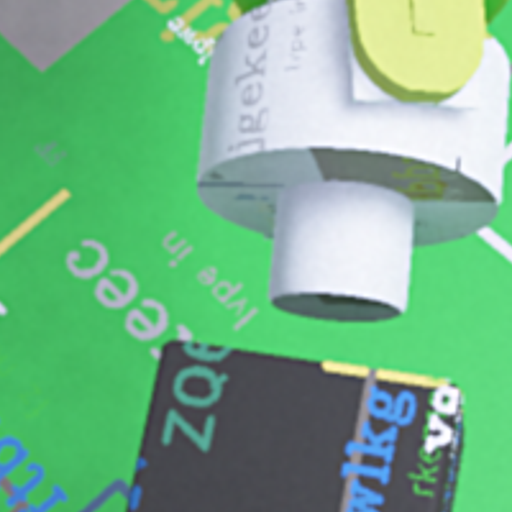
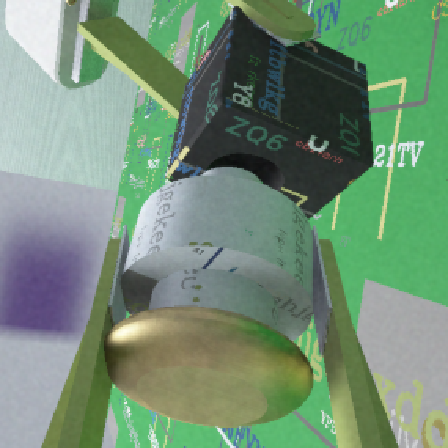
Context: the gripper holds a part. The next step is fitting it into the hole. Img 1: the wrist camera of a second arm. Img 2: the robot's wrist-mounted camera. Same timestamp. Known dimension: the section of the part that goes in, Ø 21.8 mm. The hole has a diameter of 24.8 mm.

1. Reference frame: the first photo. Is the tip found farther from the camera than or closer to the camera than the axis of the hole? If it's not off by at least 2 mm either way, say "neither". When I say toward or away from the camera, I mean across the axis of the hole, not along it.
closer
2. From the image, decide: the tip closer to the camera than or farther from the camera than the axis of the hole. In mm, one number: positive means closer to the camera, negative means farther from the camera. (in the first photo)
5
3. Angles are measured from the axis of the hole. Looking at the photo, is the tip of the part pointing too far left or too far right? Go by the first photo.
It's pointing too far right.
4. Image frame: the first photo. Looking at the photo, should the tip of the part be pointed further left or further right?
It should be pointed further left.
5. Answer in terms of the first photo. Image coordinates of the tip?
(335, 308)
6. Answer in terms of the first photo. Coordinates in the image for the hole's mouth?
(363, 393)
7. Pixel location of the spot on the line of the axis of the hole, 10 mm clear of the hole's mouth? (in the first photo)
(375, 333)
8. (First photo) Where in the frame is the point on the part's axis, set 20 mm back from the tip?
(347, 185)
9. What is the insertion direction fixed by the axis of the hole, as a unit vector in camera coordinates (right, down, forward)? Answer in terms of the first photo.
[-0.20, 0.97, -0.13]
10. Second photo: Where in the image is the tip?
(230, 191)
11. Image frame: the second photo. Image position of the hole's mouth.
(244, 179)
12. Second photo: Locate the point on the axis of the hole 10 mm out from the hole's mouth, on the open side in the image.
(241, 204)
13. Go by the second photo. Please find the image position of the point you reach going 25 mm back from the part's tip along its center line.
(220, 261)
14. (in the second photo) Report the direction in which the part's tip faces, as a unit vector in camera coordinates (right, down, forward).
[0.14, -0.69, 0.71]
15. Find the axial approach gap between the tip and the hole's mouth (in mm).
12
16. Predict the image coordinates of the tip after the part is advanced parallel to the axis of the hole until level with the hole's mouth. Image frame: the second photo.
(234, 161)
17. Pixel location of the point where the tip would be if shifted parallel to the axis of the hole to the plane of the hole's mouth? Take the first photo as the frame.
(321, 379)
